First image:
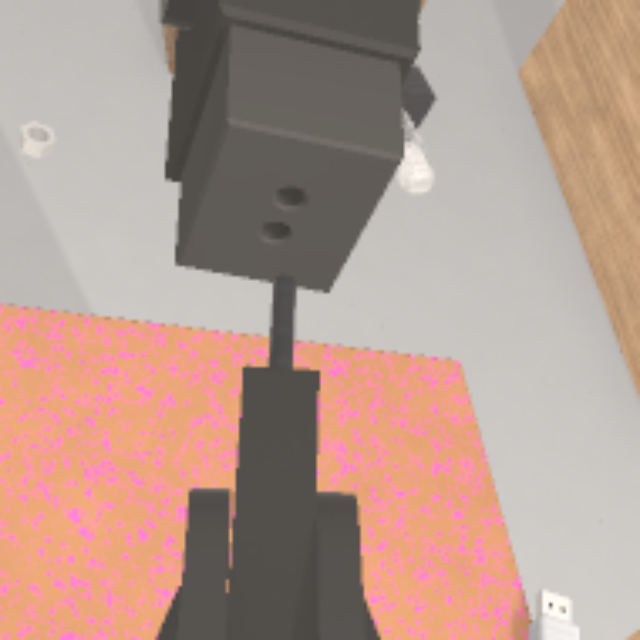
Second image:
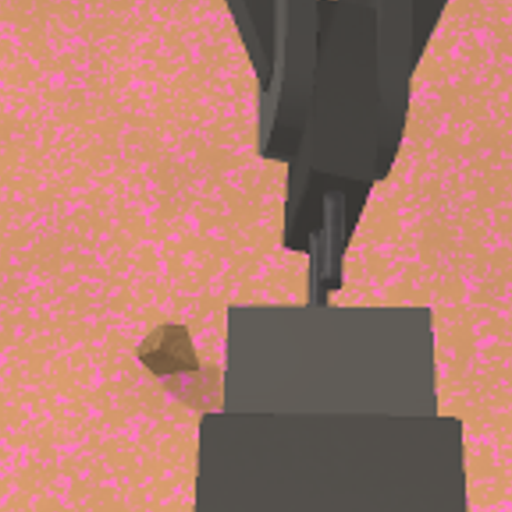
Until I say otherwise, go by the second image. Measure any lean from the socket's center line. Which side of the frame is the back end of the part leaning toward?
Right
